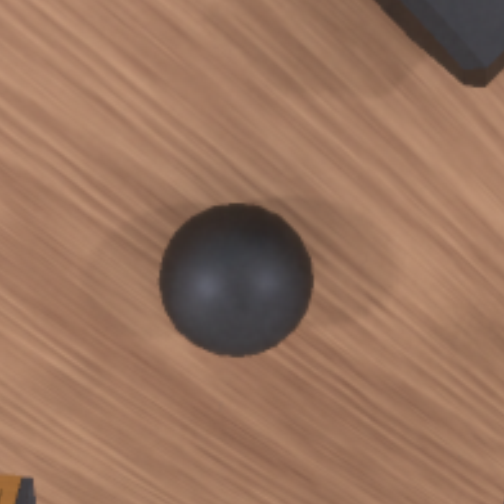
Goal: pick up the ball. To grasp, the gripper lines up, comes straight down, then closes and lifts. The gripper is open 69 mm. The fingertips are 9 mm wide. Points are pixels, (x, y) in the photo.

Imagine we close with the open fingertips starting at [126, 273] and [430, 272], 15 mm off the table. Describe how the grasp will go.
It's held firmly, and lifts cleanly.
